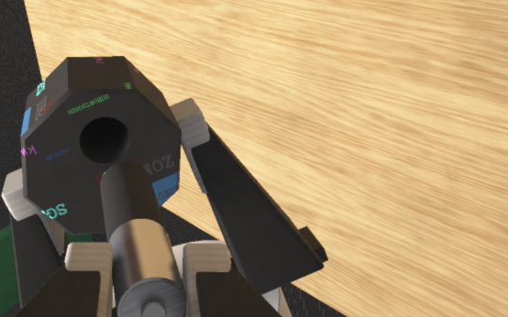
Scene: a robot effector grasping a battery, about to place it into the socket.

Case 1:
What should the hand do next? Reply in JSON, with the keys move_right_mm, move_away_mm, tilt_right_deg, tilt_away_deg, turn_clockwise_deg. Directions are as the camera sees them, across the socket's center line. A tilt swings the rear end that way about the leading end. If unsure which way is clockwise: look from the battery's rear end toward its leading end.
{"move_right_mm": -3.4, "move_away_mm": -10.4, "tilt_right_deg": 0, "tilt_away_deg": 0, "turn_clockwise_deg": 0}
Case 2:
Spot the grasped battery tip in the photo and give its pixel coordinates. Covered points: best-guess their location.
[125, 183]
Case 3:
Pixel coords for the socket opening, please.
[104, 140]
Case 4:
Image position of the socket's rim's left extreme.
[79, 145]
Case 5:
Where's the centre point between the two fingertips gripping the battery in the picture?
[147, 272]
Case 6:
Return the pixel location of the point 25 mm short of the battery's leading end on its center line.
[136, 235]
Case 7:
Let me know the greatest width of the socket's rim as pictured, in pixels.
51 px
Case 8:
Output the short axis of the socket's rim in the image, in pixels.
46 px
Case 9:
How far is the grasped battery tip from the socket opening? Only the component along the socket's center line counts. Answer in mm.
8.5 mm
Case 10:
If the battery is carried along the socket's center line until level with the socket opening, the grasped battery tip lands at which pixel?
[122, 169]
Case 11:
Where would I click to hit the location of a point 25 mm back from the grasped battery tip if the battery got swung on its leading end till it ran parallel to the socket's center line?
[136, 235]
